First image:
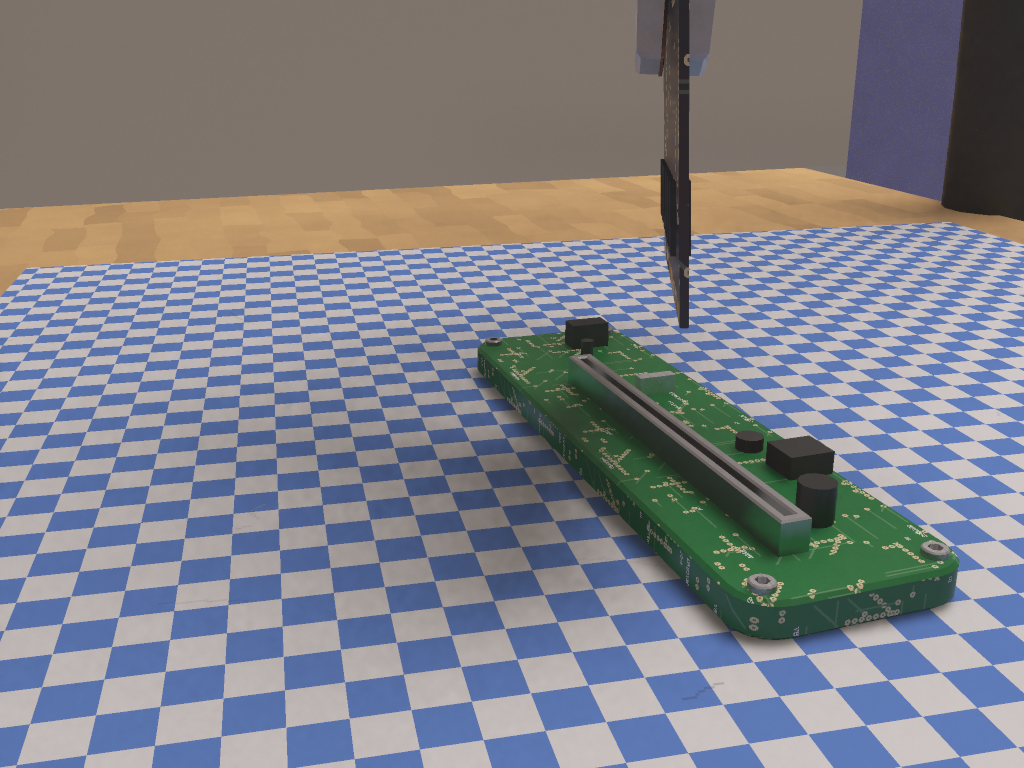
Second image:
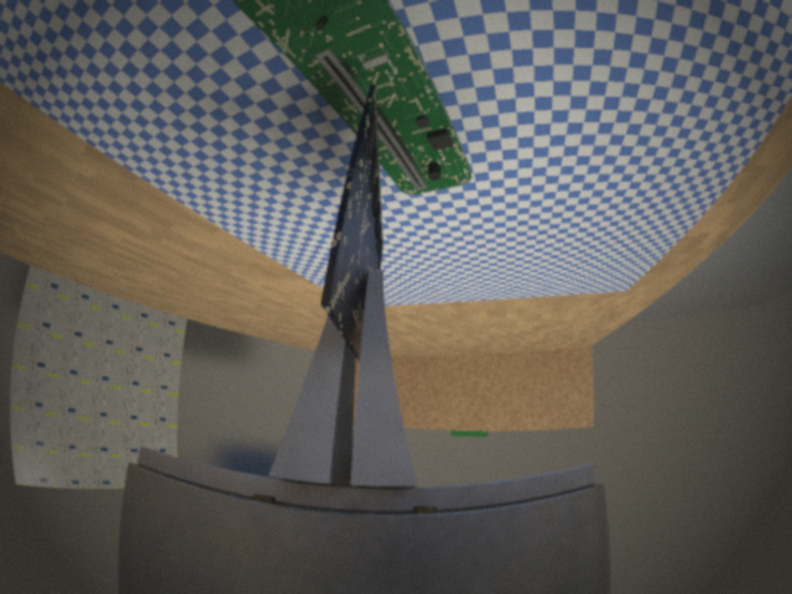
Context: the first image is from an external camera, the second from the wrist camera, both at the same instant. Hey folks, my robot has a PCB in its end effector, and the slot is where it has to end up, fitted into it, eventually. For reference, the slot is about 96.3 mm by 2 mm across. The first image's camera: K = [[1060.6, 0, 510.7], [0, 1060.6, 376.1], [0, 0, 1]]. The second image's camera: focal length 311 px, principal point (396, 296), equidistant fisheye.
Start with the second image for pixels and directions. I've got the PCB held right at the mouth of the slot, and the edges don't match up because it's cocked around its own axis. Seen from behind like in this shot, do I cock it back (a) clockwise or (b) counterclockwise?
b

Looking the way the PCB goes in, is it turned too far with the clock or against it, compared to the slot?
With it

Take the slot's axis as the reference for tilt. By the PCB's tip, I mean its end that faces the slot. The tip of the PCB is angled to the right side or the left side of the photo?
It is angled to the right side.

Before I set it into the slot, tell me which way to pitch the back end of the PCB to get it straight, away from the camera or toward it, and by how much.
Away from the camera by 4°

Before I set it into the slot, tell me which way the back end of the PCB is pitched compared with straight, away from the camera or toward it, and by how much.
Toward the camera by 4°
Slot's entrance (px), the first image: (667, 420)
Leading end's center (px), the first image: (674, 281)
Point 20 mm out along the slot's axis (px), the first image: (671, 333)
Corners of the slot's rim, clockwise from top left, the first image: (582, 359), (589, 358), (788, 508), (778, 509)
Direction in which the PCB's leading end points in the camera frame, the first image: [0.04, 0.97, 0.25]
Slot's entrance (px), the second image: (382, 133)
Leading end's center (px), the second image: (378, 184)
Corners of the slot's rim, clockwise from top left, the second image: (325, 61), (329, 59), (421, 185), (417, 186)
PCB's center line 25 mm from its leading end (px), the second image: (371, 234)
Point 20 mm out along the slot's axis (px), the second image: (380, 164)
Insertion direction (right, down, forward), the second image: [0.03, -0.96, 0.28]
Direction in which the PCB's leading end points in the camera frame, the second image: [0.08, -0.93, 0.36]
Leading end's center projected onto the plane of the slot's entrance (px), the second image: (383, 133)
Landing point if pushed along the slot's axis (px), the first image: (667, 420)

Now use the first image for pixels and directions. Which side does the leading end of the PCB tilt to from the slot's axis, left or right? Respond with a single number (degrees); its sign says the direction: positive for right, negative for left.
+3

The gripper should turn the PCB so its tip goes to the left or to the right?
So the tip goes to the left.
